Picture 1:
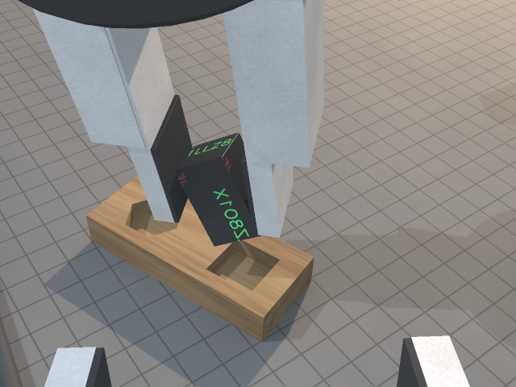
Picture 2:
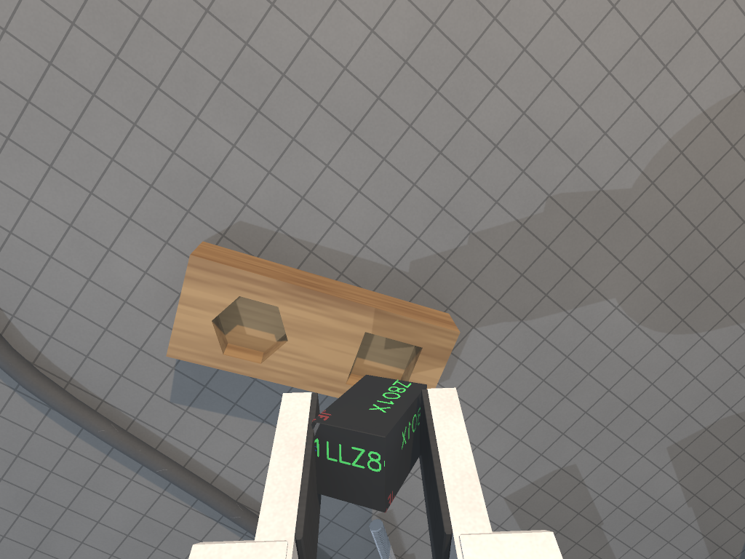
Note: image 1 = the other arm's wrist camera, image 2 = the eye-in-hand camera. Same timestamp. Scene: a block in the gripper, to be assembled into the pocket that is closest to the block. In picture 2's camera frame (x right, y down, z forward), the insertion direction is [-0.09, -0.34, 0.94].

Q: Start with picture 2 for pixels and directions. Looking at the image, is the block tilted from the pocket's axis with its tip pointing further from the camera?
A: Yes
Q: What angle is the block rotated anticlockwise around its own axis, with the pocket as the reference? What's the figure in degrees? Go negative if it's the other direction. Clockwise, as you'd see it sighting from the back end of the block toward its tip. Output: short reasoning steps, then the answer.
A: Across its tip, its midline runs from [366, 403] to [426, 415]
Matched to the pocket, that would run from [368, 393] to [424, 425]
So it's rolled about 21° anticlockwise
Answer: 21
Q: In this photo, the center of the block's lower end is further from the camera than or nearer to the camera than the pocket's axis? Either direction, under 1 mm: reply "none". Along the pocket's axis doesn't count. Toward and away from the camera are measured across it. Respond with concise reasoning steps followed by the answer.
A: Picture 2: tip at [395, 409], pocket at [383, 365]
Picture 1: tip at [244, 226], pocket at [243, 264]
Let g be the gap along the axis, d the offset away from picture 2's camera, and s the offset to the right in picture 2
s ≈ 0.5 mm
In picture 2 it looks 12.7 mm out along the axis: 0.52 g + 0.86 d = 12.7
In picture 1 it looks 13.2 mm out along the axis: 0.66 g - 0.75 d - 0.05 s = 13.2
Solving: g = 21.8 mm, d = 1.6 mm
Answer: Further
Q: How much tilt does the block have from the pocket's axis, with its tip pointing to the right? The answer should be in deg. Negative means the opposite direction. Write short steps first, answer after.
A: Tip at [395, 409]
30 mm back along its center line: [349, 464]
If it were straight, that would be at [414, 489]
The difference has a component of 57.6 px to the left
At about 4.39 px/mm, that's 57.6 / 4.39 = 13.1 mm
Its back end leans asin(13.1 / 30) = 26° that way, so its tip points to the right
Answer: 26
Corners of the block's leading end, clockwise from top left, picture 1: [230, 217], [274, 207], [261, 236], [214, 246]
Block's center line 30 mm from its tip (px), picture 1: [208, 153]
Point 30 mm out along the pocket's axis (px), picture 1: [244, 206]
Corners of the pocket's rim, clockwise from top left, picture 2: [365, 331], [422, 347], [401, 397], [345, 383]
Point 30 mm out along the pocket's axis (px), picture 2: [396, 423]
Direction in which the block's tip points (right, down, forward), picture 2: [0.40, -0.16, 0.90]
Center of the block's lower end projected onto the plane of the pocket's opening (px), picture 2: [386, 369]
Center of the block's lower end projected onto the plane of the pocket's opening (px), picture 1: [244, 267]
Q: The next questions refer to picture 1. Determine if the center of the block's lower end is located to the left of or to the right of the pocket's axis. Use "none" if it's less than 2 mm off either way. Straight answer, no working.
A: none
